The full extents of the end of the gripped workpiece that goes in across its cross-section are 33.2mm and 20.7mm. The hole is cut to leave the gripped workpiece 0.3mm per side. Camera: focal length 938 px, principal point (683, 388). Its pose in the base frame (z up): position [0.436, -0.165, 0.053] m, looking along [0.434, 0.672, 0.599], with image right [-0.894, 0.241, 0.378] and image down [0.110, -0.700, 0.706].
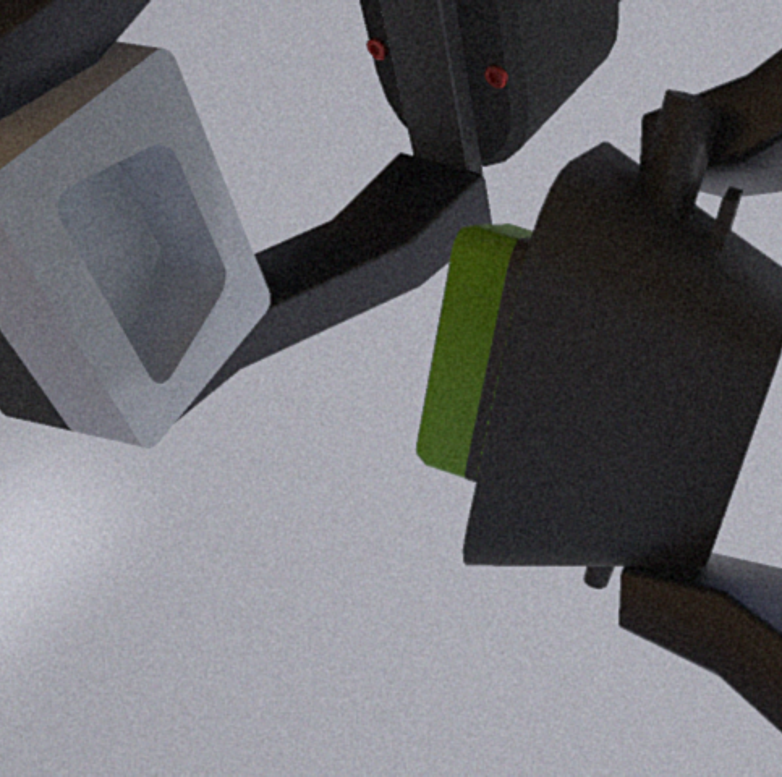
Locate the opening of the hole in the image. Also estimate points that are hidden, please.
(157, 257)

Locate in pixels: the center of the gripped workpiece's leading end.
(462, 327)

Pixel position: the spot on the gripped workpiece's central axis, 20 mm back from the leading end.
(606, 374)

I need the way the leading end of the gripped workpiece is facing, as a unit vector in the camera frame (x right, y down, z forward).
[-0.95, -0.31, 0.03]

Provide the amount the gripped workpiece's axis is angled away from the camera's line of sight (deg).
74

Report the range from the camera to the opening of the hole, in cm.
15.3 cm

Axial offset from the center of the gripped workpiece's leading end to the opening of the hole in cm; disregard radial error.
4.7 cm

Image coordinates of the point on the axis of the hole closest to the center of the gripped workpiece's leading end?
(470, 316)

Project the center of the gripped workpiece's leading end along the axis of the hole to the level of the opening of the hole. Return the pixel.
(145, 266)

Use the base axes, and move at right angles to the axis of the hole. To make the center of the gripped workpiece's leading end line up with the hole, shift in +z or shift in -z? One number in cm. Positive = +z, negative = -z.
0.0

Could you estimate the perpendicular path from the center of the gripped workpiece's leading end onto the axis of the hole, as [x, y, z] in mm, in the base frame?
[0.1, 2.5, 0.3]

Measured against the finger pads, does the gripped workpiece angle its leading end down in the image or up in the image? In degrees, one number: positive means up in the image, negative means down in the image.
15

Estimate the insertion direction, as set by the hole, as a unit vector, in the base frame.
[0.91, 0.00, -0.41]

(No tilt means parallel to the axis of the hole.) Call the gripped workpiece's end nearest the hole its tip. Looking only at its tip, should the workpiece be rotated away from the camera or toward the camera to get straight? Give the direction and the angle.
Away from the camera, 6°

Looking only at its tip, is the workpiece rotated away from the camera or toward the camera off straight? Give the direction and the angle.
Toward the camera, 6°

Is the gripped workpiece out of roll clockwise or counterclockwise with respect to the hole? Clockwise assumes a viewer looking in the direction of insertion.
clockwise

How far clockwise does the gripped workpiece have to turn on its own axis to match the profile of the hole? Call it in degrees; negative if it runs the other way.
-24

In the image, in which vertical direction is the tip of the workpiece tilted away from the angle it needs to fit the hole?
Up

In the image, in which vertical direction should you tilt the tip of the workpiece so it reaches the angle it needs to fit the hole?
Down

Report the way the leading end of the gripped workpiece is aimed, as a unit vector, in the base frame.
[0.83, 0.01, -0.56]

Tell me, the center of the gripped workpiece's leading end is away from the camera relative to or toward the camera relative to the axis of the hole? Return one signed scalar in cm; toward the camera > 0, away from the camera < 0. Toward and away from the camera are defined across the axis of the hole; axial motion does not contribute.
0.2

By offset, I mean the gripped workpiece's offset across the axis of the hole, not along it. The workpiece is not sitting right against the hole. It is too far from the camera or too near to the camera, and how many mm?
Too near to the camera, by 2 mm.
